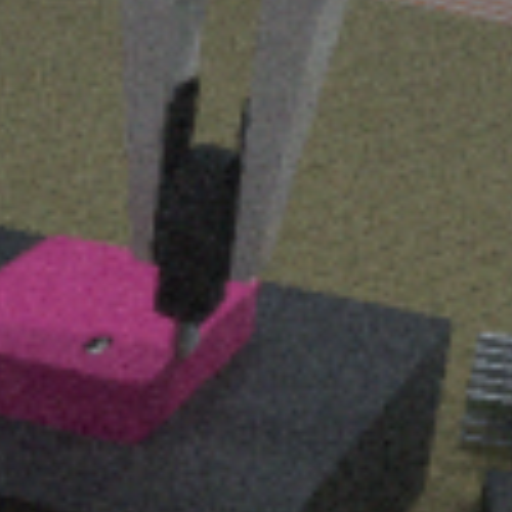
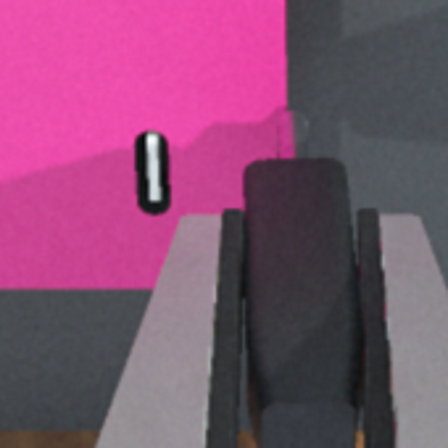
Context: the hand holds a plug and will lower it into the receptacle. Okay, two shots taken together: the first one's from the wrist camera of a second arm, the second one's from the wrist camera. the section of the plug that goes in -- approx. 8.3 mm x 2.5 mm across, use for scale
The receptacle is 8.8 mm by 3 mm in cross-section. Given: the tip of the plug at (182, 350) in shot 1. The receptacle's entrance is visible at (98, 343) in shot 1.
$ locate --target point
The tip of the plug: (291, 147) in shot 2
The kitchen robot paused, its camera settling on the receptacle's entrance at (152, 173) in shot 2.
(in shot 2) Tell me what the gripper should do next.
Swing the plug's rear end 2.9° to the left and 6.0° toward the viewer, pivoting on its tip. Move the plug 11.4 mm to the left and 4.0 mm away from the viewer. Then guide it straight in.
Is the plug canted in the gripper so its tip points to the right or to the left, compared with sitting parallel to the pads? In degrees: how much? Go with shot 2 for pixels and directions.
2.4° left
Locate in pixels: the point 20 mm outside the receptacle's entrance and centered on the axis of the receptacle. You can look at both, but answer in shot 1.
(113, 211)
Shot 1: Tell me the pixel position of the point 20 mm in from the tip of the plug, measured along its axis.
(200, 223)
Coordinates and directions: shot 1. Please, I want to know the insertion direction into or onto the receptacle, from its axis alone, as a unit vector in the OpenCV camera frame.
[-0.05, 0.92, 0.38]
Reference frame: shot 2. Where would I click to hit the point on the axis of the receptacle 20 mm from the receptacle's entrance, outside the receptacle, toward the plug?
(129, 333)
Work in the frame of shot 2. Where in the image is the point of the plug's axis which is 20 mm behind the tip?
(301, 329)
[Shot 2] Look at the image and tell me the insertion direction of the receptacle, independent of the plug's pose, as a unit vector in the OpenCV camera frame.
[0.00, -0.44, 0.90]
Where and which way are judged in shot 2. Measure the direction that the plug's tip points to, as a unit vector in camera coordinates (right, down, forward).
[-0.04, -0.54, 0.84]
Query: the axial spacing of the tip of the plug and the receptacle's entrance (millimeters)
0.6
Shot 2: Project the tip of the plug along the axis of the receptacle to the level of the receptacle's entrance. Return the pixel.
(291, 143)
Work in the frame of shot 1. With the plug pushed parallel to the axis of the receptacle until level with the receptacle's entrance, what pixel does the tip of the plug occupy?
(182, 354)
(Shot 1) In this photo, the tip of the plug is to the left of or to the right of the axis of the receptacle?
right
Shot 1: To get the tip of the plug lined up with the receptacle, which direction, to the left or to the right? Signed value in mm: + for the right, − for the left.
-12.1
